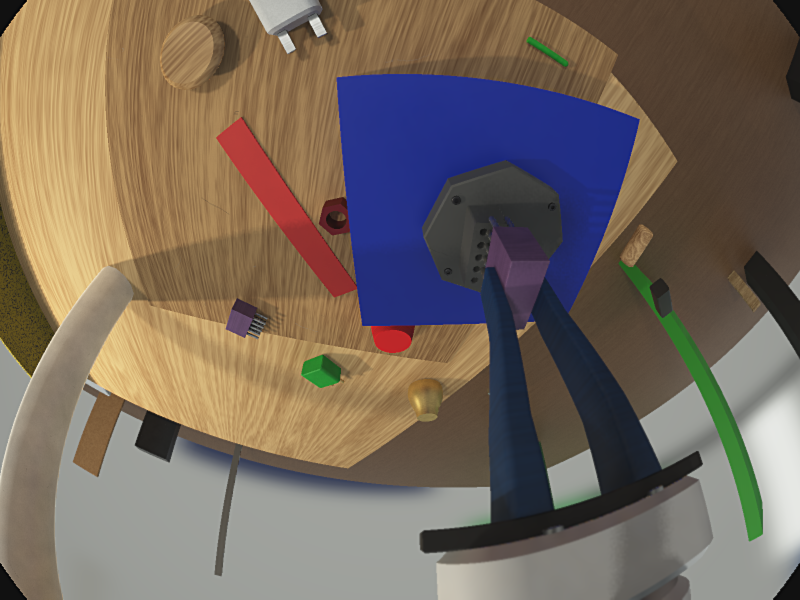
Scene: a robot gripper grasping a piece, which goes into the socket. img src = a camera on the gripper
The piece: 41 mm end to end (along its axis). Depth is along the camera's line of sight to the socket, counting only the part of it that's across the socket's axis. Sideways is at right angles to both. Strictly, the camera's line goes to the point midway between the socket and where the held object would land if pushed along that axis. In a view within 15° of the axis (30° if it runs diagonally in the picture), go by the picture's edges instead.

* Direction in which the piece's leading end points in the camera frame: [-0.03, -0.70, 0.72]
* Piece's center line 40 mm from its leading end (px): (518, 297)
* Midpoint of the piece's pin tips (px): (494, 245)

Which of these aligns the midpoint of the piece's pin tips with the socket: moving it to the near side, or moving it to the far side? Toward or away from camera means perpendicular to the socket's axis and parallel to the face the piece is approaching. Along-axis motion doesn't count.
Far side
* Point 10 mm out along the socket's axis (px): (490, 269)

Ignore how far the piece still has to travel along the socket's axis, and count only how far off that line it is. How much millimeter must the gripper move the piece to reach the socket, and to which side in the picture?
6.8 mm to the left

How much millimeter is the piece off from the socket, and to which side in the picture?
6.8 mm to the right
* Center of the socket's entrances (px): (486, 258)
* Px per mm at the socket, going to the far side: 1.4
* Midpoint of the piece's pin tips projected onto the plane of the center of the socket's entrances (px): (494, 244)
